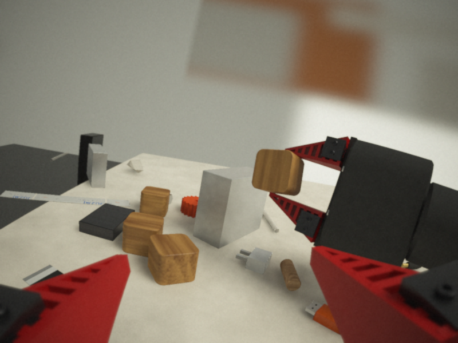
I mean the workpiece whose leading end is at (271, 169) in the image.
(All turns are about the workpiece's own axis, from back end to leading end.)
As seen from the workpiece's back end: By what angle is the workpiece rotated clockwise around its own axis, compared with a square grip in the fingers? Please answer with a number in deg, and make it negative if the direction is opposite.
11.2
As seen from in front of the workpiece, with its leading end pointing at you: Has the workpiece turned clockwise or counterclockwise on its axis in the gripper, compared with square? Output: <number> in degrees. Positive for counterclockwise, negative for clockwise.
11.2
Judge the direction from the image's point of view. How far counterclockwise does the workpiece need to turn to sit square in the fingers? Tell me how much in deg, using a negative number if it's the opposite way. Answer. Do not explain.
-11.2
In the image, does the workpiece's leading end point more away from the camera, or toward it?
Toward
